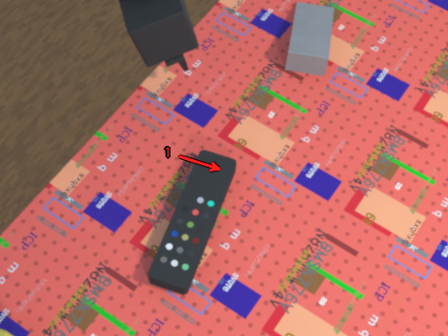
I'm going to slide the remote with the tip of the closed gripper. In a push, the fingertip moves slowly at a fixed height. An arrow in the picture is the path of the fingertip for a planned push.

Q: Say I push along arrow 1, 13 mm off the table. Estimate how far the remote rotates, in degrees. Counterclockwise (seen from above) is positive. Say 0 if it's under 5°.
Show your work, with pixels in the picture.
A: The push goes from (179, 156) to (218, 168).
In the picture, it goes mostly right.
The center of mass is at (194, 219).
The push's line passes above the center of mass.
Pushing right, above the center of mass, turns it clockwise.
Answer: -16
